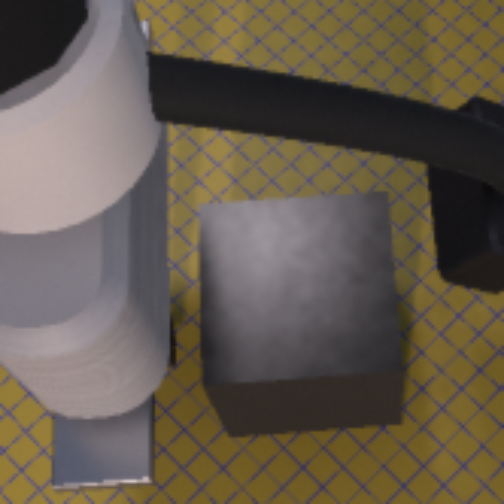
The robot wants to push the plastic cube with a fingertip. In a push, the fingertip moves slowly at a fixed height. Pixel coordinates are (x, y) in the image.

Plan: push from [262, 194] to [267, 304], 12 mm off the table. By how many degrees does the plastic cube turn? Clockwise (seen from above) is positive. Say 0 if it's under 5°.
-24
